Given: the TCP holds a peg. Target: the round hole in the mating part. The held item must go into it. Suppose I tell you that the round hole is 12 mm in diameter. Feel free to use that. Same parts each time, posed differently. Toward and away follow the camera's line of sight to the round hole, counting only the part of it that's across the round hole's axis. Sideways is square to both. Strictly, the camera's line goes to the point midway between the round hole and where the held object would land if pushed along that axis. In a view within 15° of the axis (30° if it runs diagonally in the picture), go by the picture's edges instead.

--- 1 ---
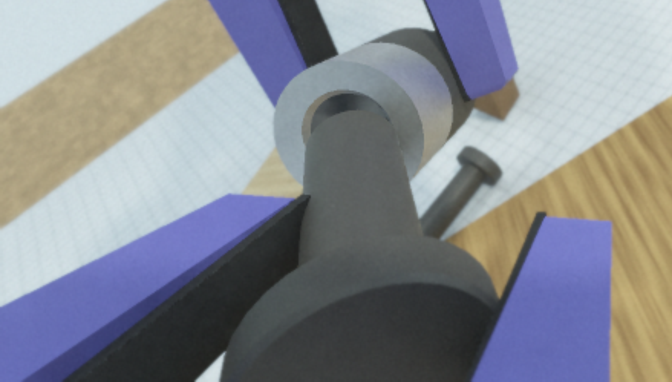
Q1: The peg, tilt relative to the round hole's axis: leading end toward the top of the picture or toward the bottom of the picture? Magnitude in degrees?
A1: 21° up

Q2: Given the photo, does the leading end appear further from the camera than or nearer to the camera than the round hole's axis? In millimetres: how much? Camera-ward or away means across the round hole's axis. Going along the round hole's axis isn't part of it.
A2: 1 mm nearer

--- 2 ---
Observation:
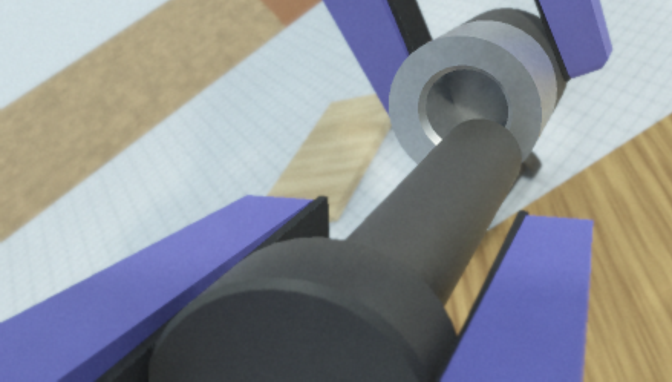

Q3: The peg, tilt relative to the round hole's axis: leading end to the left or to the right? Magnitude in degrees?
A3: 0°

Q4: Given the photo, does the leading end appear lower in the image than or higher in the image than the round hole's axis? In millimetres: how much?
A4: 7 mm lower
